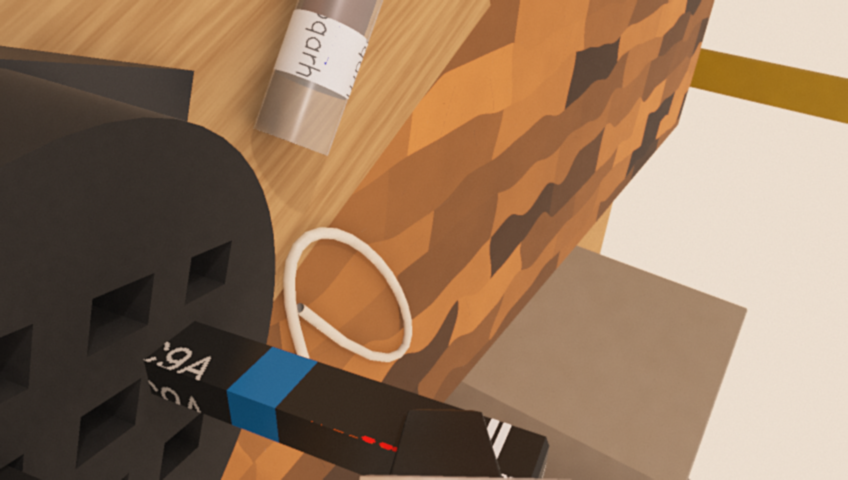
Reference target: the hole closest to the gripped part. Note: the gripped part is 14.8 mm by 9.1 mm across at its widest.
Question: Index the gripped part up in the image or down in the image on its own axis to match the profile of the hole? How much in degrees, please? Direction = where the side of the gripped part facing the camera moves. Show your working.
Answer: Across its tip, its midline runs from (147, 372) to (191, 338)
Matched to the hole, that would run from (146, 365) to (191, 345)
So it's rolled about 15° down in the image
Final answer: Up, 15 deg
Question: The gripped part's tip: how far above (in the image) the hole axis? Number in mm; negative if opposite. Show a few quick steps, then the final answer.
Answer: Tip at (170, 355), hole at (122, 312)
Gap along the axis ≈ 10.4 mm
Pushed straight in, it lands at (128, 339)
Its miss has a component of 23.5 px down in the image
Scale that way ≈ 4.87 px/mm
Offset = 23.5 / 4.87 = 4.8 mm
Final answer: -4.8
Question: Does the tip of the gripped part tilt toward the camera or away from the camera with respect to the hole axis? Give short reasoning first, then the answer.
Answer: If it were straight, the gripped part would be seen about 63° from end-on
It's seen about 52° from end-on
Its rear end leans 63 - 52 = 11° toward the camera, so its tip points away from the camera
Final answer: Away
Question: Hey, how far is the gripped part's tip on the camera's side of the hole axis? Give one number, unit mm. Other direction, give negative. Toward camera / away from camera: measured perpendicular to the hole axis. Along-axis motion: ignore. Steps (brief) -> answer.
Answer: Tip at (170, 355), hole at (122, 312)
Gap along the axis ≈ 10.4 mm
Pushed straight in, it lands at (128, 339)
Its miss has a component of 17.5 px away from the camera
Scale that way ≈ 2.58 px/mm
Offset = 17.5 / 2.58 = 6.8 mm
Final answer: -6.8
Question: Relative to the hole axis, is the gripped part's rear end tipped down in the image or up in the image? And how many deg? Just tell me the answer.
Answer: 0 deg
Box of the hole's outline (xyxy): [86, 272, 154, 357]
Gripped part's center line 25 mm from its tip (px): (266, 389)
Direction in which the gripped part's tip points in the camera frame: [-0.92, -0.22, 0.33]
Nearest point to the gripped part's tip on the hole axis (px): (165, 328)
